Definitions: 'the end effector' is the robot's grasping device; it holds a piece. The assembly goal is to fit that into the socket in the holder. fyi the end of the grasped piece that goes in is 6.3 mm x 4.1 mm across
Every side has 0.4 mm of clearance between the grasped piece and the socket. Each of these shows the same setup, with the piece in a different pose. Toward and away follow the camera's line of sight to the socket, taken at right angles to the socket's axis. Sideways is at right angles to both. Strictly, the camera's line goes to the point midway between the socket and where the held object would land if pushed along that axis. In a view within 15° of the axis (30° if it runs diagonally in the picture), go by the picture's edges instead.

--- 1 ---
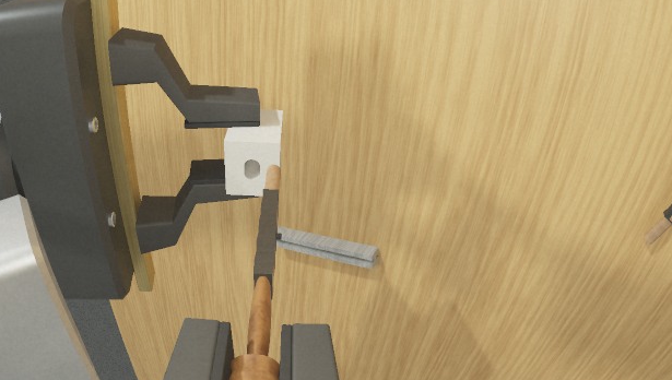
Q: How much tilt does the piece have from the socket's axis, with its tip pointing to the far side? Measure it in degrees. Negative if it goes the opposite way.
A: -1
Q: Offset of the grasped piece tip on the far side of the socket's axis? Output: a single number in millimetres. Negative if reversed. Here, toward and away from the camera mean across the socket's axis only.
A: -3.1
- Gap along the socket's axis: 5.4 mm

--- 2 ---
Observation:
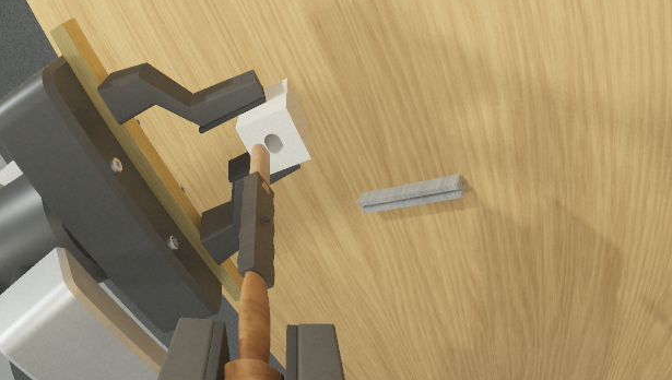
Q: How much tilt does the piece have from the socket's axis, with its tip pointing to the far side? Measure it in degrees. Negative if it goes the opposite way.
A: -5
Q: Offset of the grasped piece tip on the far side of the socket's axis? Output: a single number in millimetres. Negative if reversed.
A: -2.2
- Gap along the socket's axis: 9.5 mm

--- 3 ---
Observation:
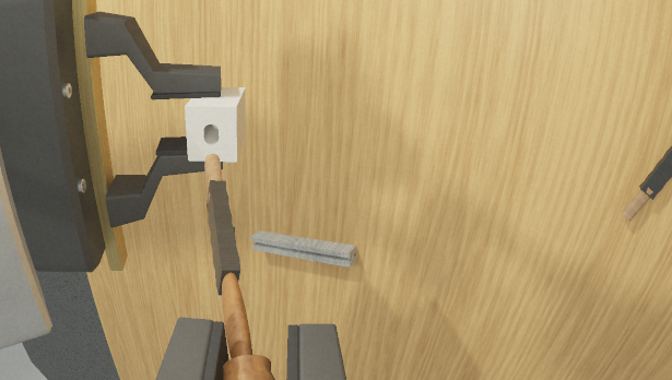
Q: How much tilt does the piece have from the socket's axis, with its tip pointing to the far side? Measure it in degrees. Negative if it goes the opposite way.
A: -3
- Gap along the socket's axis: 18.3 mm

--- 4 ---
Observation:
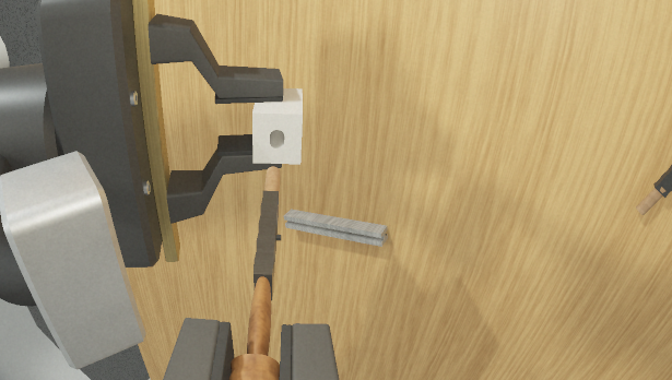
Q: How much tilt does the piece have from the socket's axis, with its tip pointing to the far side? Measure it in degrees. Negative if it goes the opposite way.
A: 0
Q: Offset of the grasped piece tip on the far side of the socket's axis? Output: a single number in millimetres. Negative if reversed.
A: 0.0
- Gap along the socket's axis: 23.9 mm

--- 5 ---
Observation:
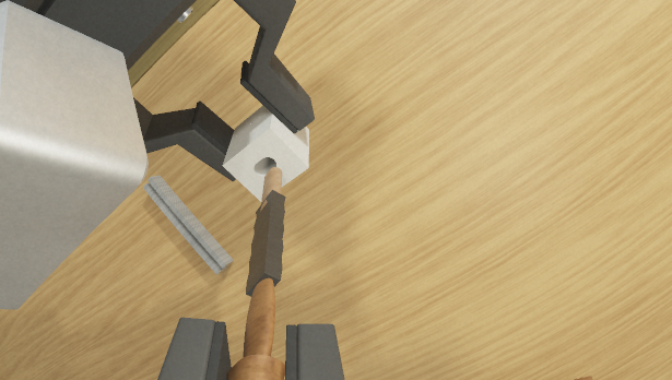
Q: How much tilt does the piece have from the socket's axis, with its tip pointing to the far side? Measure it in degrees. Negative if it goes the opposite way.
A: 1
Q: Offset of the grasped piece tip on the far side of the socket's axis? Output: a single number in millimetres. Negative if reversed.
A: 2.3
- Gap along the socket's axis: 0.2 mm

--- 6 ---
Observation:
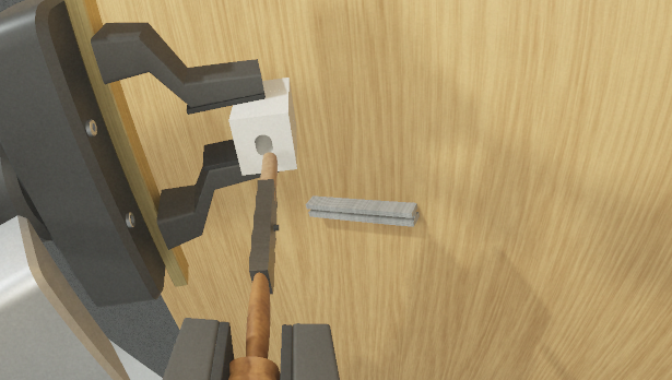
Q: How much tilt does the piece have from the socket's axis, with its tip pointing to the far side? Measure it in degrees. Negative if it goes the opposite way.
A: 0
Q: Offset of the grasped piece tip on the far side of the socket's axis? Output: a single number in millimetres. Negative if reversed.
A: 3.5
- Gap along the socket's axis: 2.4 mm

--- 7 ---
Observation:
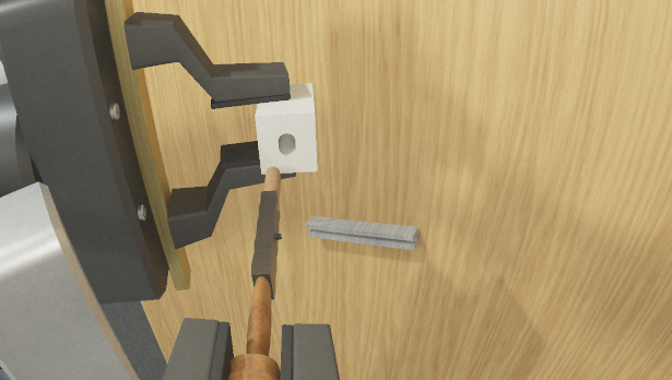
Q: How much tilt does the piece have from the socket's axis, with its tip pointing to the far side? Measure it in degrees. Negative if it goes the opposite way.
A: 0
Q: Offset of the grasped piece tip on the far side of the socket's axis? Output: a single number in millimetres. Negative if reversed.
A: 9.1
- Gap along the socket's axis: 2.6 mm
